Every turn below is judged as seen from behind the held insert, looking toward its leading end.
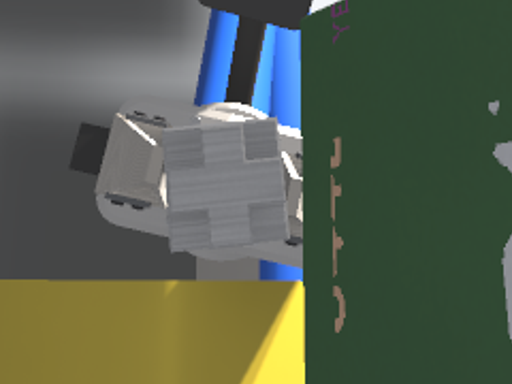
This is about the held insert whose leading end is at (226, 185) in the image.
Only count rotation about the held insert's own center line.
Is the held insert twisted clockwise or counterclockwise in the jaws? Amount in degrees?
Clockwise, 18.4 deg
